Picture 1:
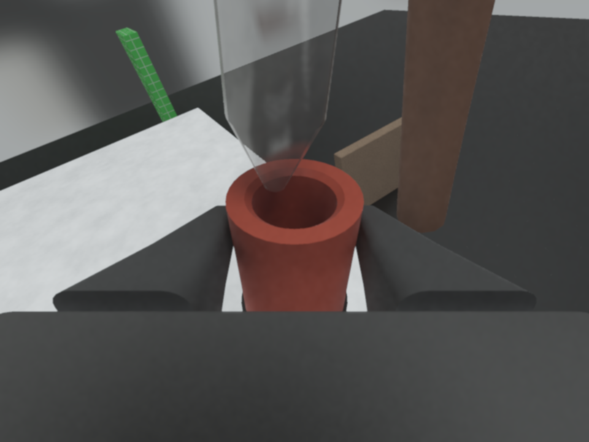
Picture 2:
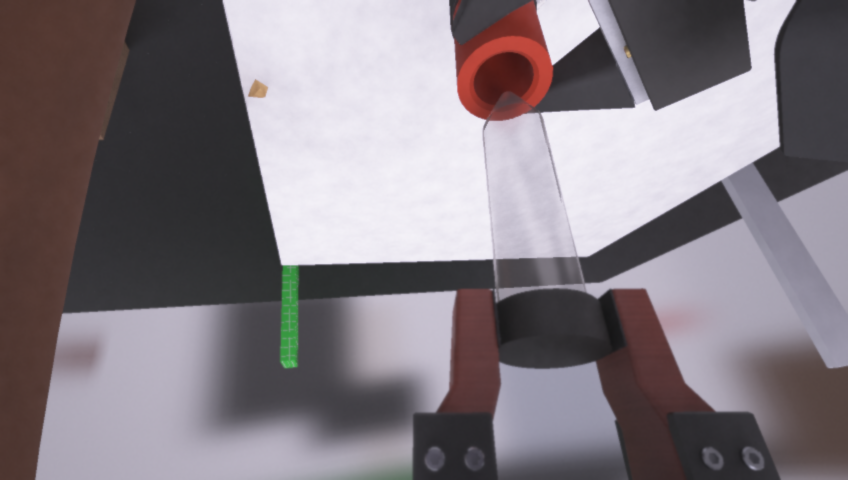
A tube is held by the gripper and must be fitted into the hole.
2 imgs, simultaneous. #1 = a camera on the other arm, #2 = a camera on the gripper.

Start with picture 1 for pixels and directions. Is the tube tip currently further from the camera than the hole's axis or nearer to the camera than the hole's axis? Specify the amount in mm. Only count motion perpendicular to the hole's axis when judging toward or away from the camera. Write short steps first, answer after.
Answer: Picture 1: leading end at x=274, y=185, hole at x=294, y=194
Picture 2: leading end at x=507, y=97, hole at x=503, y=83
Let g be the gap along the axis, d the offset away from picture 1's camera, and s the offset to the right in picture 1
s ≈ -5.9 mm
In picture 1 it looks 2.8 mm out along the axis: 0.8 g + 0.61 d + 0.02 s = 2.8
In picture 2 it looks 0.5 mm across the axis (right is positive): -0.9 d - 0.43 s = 0.5
Solving: g = 1.9 mm, d = 2.3 mm
Answer: 2.3 mm further
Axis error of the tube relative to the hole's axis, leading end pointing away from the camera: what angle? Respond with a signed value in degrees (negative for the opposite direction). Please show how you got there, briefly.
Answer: If it were straight, the tube would be seen about 55° from end-on
It's seen about 53° from end-on
Its tail end leans 55 - 53 = 2° nearer to the camera, so its leading end points further from the camera
Answer: +2
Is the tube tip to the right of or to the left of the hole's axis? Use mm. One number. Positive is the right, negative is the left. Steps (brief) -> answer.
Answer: Leading end at x=274, y=185, hole at x=294, y=194
Gap along the axis ≈ 2.0 mm
Pushed straight in, it lands at x=275, y=190
Its miss has a component of 19.3 px to the left
Scale that way ≈ 3.27 px/mm
Offset = 19.3 / 3.27 = 5.9 mm
Answer: -5.9
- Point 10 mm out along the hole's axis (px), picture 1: x=294, y=166
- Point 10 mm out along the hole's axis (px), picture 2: x=506, y=98
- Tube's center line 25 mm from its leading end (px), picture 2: x=513, y=133
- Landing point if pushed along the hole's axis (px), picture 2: x=506, y=94
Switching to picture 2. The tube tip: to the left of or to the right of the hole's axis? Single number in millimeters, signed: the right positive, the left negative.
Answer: +0.5
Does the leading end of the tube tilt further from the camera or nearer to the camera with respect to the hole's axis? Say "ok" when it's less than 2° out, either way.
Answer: Further
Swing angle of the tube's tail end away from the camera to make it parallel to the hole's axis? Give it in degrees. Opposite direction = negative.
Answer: +4
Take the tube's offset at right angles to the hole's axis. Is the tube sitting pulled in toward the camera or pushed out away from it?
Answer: Pushed out away from the camera, 6.3 mm.
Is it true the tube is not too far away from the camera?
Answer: No
